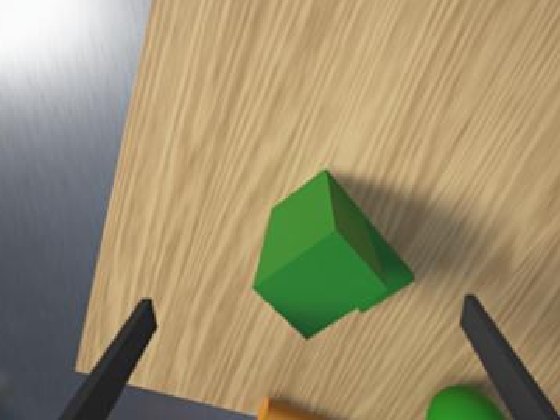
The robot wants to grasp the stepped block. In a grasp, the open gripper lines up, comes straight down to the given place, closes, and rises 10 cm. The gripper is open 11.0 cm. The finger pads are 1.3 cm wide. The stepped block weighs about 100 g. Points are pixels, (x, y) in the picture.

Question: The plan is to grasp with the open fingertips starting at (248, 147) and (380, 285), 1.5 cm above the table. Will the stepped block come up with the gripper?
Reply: Yes
